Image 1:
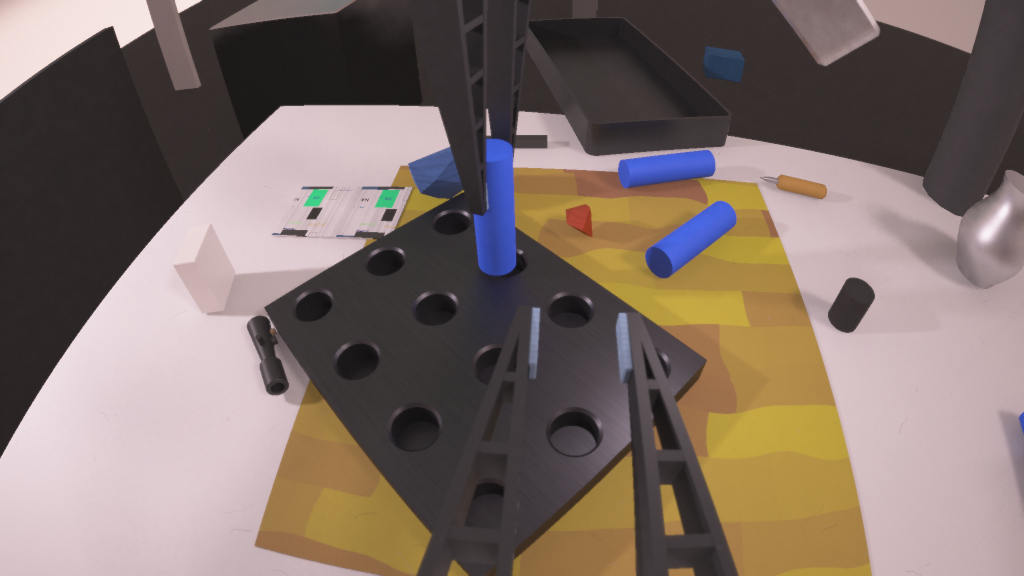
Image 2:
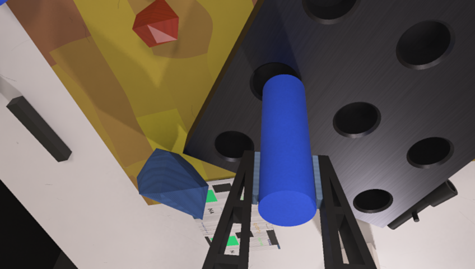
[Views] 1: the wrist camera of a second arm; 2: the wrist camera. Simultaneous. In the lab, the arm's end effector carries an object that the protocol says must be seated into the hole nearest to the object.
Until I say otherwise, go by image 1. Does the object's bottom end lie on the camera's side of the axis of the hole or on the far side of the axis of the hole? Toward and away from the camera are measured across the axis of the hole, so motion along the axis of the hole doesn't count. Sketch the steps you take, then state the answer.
Image 1: tip at (497, 262), hole at (505, 261)
Image 2: tip at (283, 92), hole at (274, 83)
Let g be the gap along the axis, d the offset away from image 1's camera, and s the offset to the right in image 1
s ≈ -4.4 mm
In image 1 it looks -0.2 mm out along the axis: 0.72 g + 0.69 d + 0.01 s = -0.2
In image 2 it looks 4.3 mm across the axis (right is positive): -0.93 d - 0.37 s = 4.3
Solving: g = 2.5 mm, d = -2.9 mm
Final answer: camera's side

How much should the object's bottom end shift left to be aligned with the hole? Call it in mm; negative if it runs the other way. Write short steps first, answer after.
Tip at (497, 262), hole at (505, 261)
Gap along the axis ≈ 2.5 mm
Pushed straight in, it lands at (497, 265)
Its miss has a component of 8.4 px left
Scale that way ≈ 1.93 px/mm
Offset = 8.4 / 1.93 = 4.4 mm
Final answer: -4.4
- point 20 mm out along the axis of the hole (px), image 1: (504, 232)
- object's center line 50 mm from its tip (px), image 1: (492, 182)
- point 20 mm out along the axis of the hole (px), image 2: (274, 110)
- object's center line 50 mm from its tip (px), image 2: (285, 171)
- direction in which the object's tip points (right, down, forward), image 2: [0.07, -0.66, 0.74]
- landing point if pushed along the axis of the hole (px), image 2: (283, 89)
